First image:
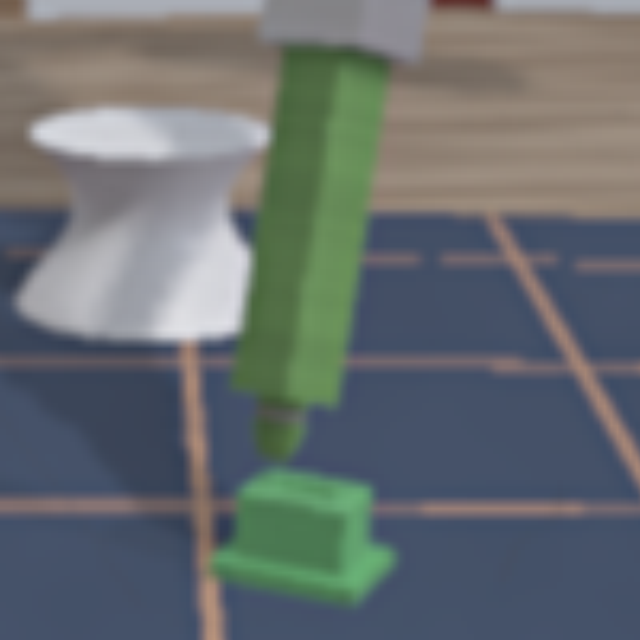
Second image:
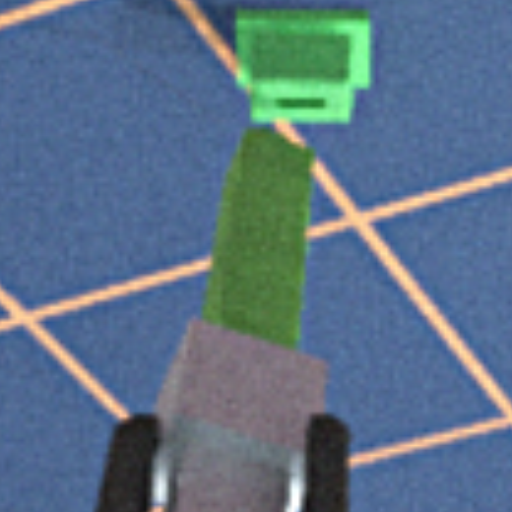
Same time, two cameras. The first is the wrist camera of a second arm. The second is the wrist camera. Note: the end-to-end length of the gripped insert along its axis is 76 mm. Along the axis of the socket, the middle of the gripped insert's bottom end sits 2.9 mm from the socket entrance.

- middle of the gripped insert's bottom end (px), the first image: [272, 460]
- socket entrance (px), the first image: [304, 487]
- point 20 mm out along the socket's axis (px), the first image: [311, 288]
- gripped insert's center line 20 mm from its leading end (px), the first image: [305, 254]
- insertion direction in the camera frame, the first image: [0.01, 0.90, 0.45]
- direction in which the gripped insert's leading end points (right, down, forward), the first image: [-0.15, 0.97, 0.17]
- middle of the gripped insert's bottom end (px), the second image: [273, 133]
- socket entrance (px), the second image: [299, 103]
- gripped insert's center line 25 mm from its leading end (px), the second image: [255, 275]
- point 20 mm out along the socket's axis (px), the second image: [287, 257]
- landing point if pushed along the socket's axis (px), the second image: [275, 112]
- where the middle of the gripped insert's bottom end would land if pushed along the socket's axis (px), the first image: [271, 488]
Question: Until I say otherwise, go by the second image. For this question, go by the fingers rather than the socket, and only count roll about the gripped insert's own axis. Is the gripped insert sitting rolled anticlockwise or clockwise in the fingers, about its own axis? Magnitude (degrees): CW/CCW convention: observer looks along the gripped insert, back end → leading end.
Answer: Hard to tell from this view: probably between 36 degrees clockwise and 1 degree clockwise. A closer look or another angle would help.
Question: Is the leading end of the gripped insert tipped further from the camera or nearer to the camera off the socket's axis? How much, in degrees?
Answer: 19 degrees further
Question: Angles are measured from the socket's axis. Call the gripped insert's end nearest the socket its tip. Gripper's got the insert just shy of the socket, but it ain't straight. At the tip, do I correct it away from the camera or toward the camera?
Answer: Toward
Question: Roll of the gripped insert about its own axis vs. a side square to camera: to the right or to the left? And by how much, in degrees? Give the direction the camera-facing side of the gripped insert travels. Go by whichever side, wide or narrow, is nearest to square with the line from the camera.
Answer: Can't tell exactly from this view: somewhere between 2 degrees right and 36 degrees right. A closer look or another angle would help.
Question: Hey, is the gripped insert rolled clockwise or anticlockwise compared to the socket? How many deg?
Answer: Unclear from this view: somewhere between 46 degrees clockwise and 12 degrees clockwise. I'd look again from closer, or from another side.
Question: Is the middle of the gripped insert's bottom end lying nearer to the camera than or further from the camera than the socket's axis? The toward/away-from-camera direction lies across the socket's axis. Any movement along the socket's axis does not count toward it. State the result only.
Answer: further
